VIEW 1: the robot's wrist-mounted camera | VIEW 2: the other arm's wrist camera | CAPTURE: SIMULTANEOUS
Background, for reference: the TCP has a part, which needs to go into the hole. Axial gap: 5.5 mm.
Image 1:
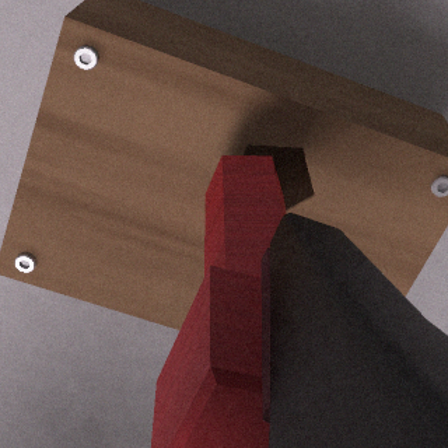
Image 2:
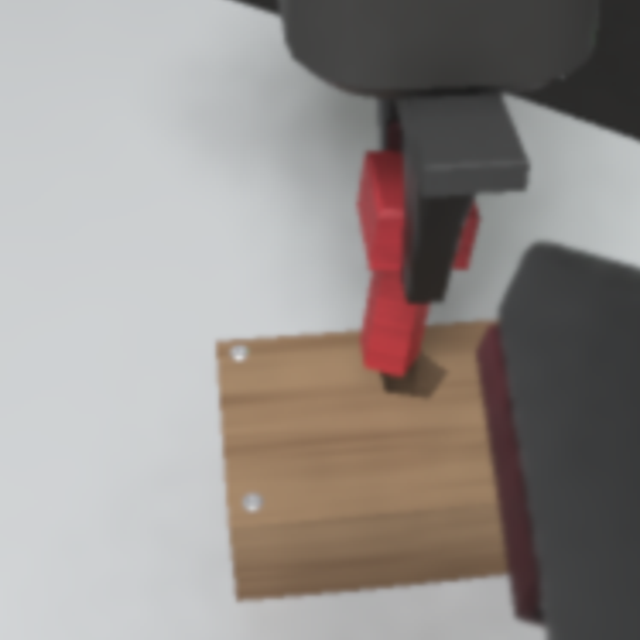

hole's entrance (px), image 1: (272, 180)
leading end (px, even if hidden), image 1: (244, 181)
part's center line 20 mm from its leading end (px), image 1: (251, 257)
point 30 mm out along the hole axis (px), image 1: (276, 282)
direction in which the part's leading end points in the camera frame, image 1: [-0.06, -0.47, 0.88]
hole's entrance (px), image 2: (411, 373)
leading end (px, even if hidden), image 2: (387, 356)
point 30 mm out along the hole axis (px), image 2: (417, 273)
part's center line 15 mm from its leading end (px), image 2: (396, 309)
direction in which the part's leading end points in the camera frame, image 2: [-0.12, 0.75, 0.65]
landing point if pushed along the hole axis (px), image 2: (386, 373)
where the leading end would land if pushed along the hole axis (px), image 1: (245, 167)

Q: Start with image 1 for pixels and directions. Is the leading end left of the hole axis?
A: yes

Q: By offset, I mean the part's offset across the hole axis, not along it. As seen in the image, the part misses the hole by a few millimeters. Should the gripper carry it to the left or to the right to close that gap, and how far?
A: To the right, 5 mm

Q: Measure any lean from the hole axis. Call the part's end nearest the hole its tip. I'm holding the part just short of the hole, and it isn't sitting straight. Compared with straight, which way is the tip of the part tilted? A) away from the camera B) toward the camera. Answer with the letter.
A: B

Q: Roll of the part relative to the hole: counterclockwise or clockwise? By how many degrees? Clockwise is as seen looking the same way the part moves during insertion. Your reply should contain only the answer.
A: 0°

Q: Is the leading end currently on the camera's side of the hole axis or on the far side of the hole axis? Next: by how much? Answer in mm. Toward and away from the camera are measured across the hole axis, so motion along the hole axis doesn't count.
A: camera's side, 3 mm

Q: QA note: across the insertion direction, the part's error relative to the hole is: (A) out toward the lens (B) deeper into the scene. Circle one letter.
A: A

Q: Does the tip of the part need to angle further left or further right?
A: Further right

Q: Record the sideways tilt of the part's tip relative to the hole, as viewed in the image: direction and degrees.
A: Left, 4°

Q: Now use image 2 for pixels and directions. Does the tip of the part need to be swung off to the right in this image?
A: Yes.

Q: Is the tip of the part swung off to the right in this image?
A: No.
